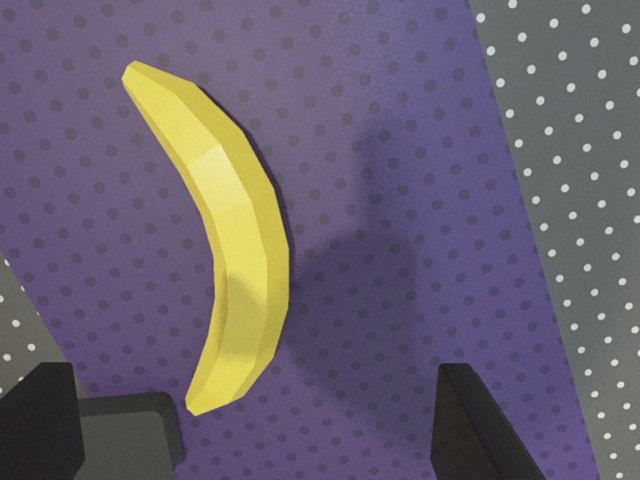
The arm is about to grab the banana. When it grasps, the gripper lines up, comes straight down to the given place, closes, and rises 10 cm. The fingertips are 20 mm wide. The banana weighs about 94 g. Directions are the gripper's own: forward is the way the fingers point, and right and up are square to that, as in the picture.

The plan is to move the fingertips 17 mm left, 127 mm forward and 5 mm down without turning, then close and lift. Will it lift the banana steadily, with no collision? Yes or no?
Yes

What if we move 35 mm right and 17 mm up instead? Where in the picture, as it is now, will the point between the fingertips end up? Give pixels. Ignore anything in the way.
(435, 337)

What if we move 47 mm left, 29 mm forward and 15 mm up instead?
(85, 291)
